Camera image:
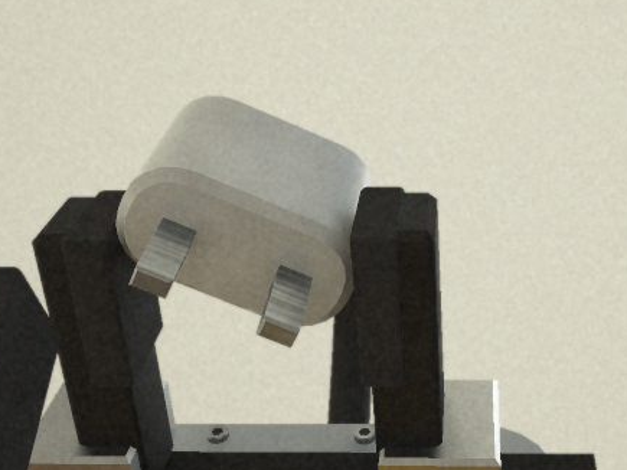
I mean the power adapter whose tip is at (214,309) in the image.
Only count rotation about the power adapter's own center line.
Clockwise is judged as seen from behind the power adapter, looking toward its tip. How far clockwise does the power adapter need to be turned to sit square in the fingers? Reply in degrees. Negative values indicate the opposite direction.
27

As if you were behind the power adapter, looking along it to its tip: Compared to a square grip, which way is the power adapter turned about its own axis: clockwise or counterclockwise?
counterclockwise

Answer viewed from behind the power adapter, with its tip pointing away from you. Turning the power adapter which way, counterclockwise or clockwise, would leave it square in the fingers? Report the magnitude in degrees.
clockwise, 27°
